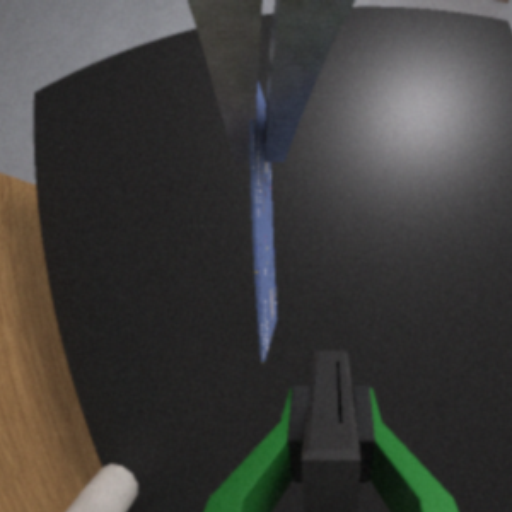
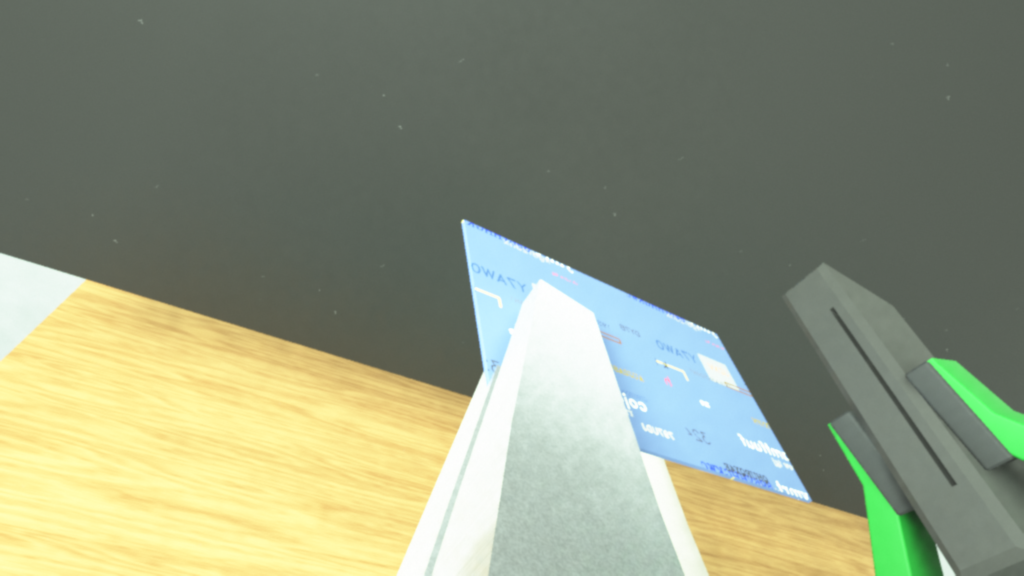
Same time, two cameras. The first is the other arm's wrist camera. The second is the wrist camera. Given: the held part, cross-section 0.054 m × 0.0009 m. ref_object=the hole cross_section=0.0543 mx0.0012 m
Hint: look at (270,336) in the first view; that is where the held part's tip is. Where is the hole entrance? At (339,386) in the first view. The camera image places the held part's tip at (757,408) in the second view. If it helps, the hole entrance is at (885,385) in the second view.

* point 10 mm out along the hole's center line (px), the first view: (339,360)
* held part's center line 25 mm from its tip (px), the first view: (266,267)
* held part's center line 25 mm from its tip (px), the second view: (690,381)
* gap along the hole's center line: 17.7 mm
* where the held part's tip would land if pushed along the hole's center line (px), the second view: (798,425)
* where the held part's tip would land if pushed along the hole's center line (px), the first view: (273,382)
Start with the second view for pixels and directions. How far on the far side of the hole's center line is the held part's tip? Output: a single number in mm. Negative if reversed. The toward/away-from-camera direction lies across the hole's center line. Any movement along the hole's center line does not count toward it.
+16.3
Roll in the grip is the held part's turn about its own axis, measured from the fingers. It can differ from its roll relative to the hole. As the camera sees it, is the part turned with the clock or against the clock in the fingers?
with
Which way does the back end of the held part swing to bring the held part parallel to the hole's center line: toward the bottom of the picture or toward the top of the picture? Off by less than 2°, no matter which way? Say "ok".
ok
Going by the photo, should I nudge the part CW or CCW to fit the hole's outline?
Nudge it 4° CW.
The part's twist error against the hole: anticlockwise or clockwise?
The twist error is anticlockwise.
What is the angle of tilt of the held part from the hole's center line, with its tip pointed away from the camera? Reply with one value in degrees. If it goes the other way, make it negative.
0
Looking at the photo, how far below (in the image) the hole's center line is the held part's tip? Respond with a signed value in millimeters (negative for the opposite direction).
+18.6
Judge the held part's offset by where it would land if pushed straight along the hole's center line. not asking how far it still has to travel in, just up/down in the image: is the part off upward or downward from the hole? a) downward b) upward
a
